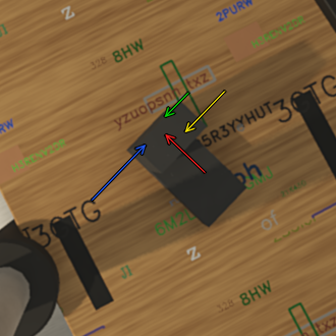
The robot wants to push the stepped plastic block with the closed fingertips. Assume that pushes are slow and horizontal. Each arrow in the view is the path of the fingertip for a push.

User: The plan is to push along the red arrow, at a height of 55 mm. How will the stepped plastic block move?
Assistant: It slides along with almost no turn.
